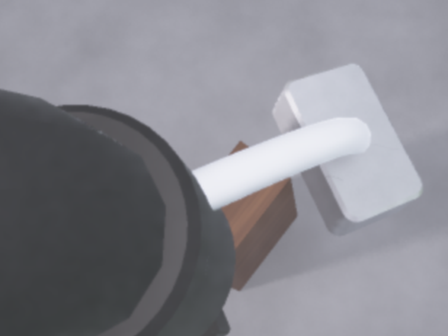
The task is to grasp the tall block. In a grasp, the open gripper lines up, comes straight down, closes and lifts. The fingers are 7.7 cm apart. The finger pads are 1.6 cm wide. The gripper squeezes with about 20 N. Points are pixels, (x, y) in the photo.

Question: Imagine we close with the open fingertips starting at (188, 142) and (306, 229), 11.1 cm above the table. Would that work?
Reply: Yes
